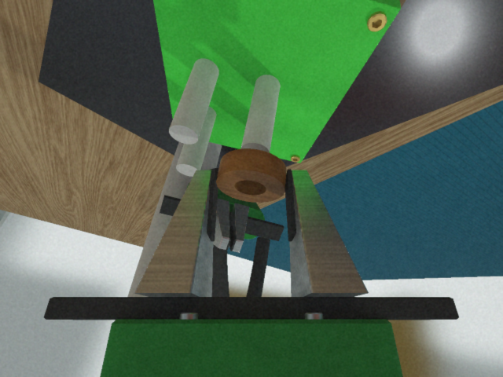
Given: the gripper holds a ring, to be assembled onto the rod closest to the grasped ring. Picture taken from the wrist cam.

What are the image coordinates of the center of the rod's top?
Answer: (255, 151)
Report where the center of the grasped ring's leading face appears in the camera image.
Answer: (253, 167)
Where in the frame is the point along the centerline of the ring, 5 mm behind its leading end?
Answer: (251, 178)
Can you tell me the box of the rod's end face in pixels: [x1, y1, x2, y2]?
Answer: [240, 142, 269, 159]
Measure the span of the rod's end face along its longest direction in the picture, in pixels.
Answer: 29 px
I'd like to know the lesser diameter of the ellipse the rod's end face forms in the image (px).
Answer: 16 px
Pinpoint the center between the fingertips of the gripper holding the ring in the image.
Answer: (251, 175)
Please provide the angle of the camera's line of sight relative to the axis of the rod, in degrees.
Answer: 56 degrees
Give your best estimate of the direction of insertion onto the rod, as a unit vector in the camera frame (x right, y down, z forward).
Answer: [0.16, -0.88, 0.44]
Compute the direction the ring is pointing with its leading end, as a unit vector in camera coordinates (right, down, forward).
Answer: [0.13, -0.89, 0.44]
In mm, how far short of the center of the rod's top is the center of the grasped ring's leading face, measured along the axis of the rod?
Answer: 7.2 mm
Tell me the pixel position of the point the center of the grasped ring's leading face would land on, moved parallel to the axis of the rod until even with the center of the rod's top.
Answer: (255, 153)
